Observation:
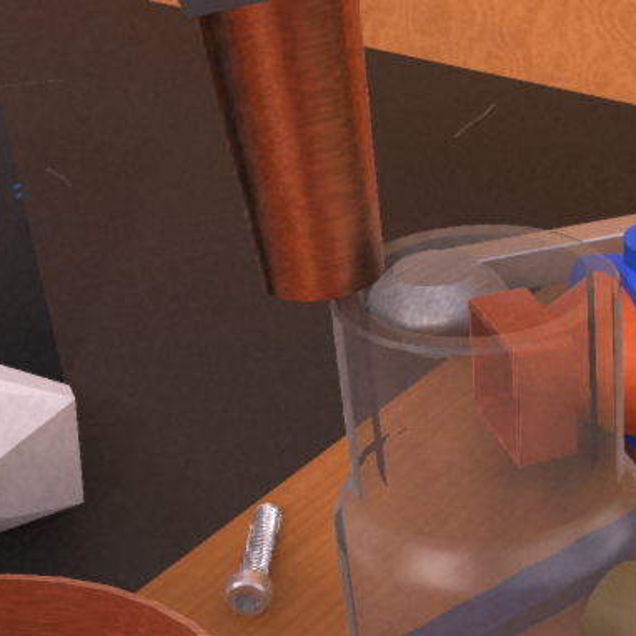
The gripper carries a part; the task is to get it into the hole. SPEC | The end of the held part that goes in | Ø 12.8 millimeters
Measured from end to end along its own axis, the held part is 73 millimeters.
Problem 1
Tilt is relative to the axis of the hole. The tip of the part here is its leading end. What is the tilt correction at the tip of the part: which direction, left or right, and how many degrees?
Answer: Left, 3°

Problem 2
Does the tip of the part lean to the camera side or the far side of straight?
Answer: It leans to the camera side, by 2°.

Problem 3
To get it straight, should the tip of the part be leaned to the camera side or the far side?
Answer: Lean it 2° to the far side.

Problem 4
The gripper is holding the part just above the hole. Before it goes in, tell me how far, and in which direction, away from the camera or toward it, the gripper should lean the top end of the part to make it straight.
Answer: 2 degrees, toward the camera

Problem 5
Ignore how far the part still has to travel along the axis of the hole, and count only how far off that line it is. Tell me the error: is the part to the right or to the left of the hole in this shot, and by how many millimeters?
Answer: To the left, 12.8 millimeters

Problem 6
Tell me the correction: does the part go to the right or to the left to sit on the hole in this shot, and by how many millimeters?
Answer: To the right, 12.8 millimeters

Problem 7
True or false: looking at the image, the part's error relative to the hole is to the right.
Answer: False
